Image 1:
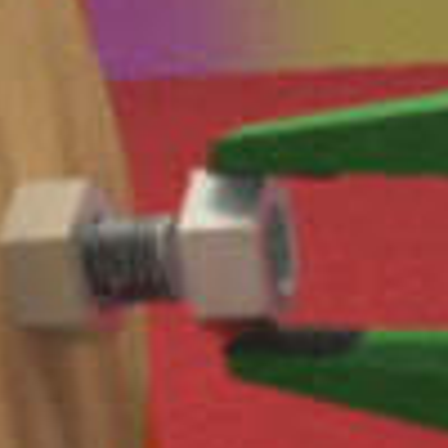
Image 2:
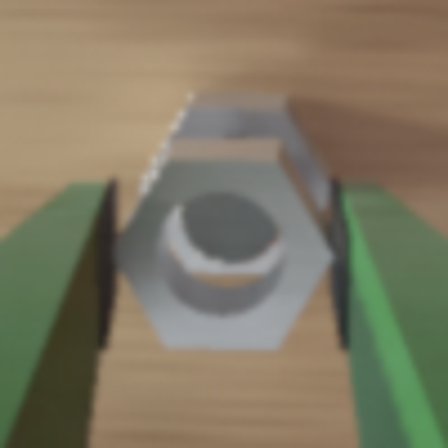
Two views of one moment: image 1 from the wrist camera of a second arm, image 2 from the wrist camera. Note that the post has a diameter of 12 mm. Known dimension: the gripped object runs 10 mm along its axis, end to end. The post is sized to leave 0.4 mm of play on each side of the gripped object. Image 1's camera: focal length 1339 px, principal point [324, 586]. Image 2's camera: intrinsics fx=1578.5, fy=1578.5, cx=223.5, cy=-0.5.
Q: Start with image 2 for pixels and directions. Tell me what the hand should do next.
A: It's lined up and straight, so guide it straight on.
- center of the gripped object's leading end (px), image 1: [204, 257]
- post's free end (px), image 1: [177, 258]
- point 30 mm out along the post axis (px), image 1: [398, 245]
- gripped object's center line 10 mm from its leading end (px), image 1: [276, 252]
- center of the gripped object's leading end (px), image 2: [227, 227]
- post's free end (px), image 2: [230, 215]
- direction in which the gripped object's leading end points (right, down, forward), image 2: [0.06, -0.12, 0.99]
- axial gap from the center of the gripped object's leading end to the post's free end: 3.8 mm
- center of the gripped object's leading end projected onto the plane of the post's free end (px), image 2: [229, 217]
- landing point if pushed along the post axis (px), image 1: [176, 258]

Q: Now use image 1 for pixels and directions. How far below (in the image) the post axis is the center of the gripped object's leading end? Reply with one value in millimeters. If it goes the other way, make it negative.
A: 0.0
